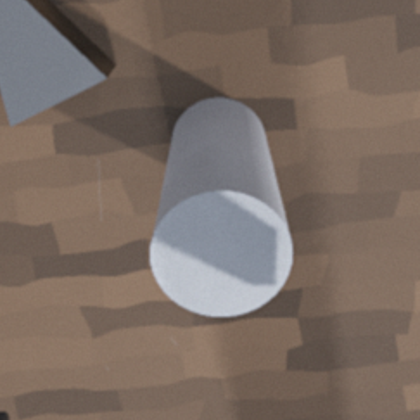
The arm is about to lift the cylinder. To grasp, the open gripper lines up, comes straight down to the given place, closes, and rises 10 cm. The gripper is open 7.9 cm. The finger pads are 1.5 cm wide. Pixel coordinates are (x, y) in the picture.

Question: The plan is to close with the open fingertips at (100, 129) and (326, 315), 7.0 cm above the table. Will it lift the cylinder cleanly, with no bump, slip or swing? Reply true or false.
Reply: true
